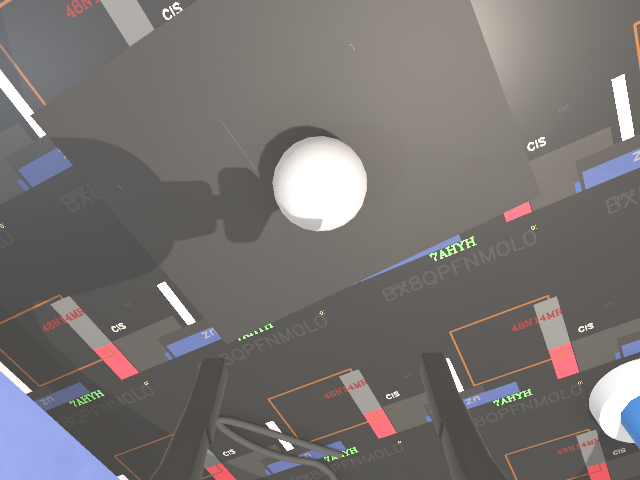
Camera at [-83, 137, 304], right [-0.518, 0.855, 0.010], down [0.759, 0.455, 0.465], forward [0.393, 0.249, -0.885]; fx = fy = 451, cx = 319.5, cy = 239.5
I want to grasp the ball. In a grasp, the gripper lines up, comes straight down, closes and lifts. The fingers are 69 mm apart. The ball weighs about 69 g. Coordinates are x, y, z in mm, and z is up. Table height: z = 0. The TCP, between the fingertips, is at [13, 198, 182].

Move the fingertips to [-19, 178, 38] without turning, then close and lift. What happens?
It slips out as the fingers close.

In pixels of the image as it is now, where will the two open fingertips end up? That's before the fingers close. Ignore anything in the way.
[261, 147] and [376, 144]

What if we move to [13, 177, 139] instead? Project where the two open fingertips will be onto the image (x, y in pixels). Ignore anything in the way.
[200, 277] and [360, 273]

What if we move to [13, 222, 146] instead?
[289, 328] and [446, 325]

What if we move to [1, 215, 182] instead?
[284, 363] and [478, 359]
